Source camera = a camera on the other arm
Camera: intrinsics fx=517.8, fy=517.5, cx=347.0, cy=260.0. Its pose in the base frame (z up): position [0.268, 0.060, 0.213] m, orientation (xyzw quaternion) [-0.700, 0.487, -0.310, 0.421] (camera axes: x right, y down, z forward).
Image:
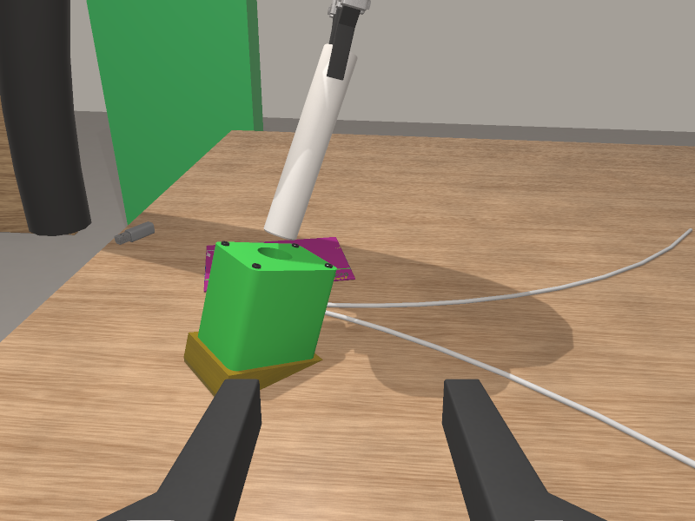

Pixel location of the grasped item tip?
[279, 235]
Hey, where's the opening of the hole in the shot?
[274, 253]
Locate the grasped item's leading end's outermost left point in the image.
[264, 230]
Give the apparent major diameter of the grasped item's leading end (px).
31 px
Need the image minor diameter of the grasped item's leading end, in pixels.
4 px
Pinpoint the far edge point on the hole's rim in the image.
[276, 248]
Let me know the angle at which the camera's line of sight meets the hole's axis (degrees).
74°
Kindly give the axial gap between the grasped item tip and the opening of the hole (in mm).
12.0 mm
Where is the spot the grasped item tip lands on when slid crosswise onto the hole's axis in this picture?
[279, 235]
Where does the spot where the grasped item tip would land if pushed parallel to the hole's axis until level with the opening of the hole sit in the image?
[275, 253]
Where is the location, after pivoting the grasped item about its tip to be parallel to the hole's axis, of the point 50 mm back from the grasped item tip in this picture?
[297, 155]
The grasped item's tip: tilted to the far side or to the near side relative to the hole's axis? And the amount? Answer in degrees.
Near side, 8°
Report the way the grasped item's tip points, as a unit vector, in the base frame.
[-0.40, 0.19, -0.90]
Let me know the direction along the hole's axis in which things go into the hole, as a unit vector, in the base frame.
[-0.25, 0.15, -0.96]
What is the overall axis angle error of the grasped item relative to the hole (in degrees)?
10°
